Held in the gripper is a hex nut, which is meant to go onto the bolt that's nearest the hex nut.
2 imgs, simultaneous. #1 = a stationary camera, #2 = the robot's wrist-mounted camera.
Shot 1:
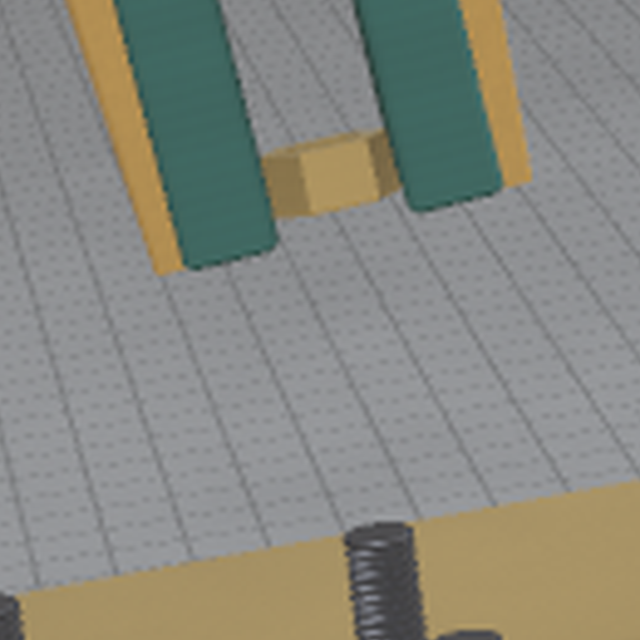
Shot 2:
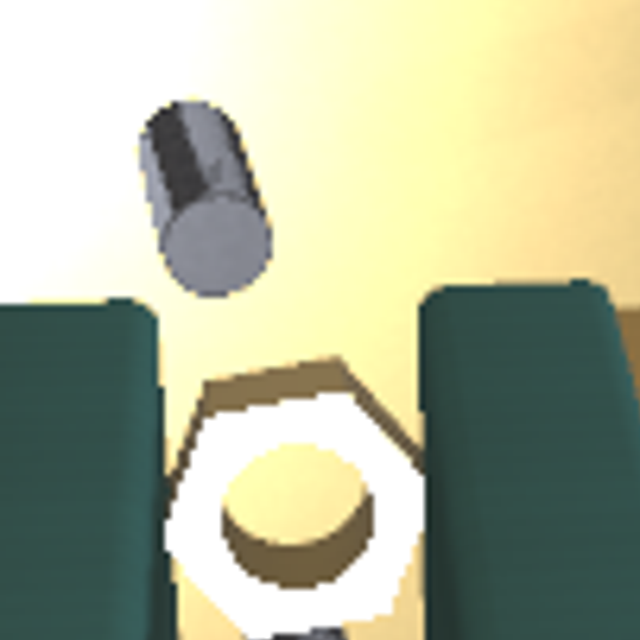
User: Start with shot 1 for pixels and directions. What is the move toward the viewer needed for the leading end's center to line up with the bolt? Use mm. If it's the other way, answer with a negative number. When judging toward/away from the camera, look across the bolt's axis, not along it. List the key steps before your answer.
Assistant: Shot 1: leading end at [336, 205], bolt at [378, 532]
Shot 2: leading end at [291, 473], bolt at [218, 247]
Let g be the gap along the axis, d the offset away from shot 1's camera, and s the offset to the right in shot 1
s ≈ 0.0 mm
In shot 1 it looks 26.4 mm out along the axis: 0.96 g + 0.3 d = 26.4
In shot 2 it looks 9.9 mm out along the axis: 0.41 g - 0.89 d + 0.22 s = 9.9
Solving: g = 27.1 mm, d = 1.4 mm
=> 1.4
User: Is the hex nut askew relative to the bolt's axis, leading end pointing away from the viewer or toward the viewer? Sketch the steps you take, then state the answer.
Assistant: If it were straight, the hex nut would be seen about 76° from end-on
It's seen about 84° from end-on
Its back end leans 84 - 76 = 8° away from the viewer, so its leading end points toward the viewer
=> toward
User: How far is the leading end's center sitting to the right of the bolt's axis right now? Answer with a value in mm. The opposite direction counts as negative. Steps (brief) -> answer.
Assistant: Leading end at [336, 205], bolt at [378, 532]
Gap along the axis ≈ 27.2 mm
Pushed straight on, it lands at [377, 527]
Its miss has a component of 0.0 px to the left
Scale that way ≈ 12.34 px/mm
Offset = 0.0 / 12.34 = 0.0 mm
=> 0.0
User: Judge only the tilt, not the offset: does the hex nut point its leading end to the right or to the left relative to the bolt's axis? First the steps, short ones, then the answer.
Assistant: Leading end at [336, 205]
10 mm back along its center line: [309, 83]
If it were straight, that would be at [321, 84]
The difference has a component of 11.0 px to the left
At about 12.59 px/mm, that's 11.0 / 12.59 = 0.9 mm
Its back end leans asin(0.9 / 10) = 5° that way, so its leading end points to the right
=> right
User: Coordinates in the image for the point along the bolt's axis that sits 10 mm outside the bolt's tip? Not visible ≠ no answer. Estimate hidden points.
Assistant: [363, 414]
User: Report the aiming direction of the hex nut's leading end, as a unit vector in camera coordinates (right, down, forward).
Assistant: [0.20, 0.97, 0.13]
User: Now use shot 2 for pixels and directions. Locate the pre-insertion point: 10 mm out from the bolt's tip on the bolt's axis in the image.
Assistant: [242, 330]
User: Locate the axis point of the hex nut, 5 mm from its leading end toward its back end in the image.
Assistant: [297, 516]
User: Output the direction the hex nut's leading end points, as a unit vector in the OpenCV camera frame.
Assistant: [-0.06, -0.28, 0.96]
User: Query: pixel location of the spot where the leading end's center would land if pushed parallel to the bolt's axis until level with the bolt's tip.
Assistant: [217, 222]
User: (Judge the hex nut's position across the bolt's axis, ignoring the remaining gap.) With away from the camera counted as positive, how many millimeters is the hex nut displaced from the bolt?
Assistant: -1.3 mm
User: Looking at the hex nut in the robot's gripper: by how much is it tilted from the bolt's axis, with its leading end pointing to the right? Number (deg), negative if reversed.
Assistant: 3
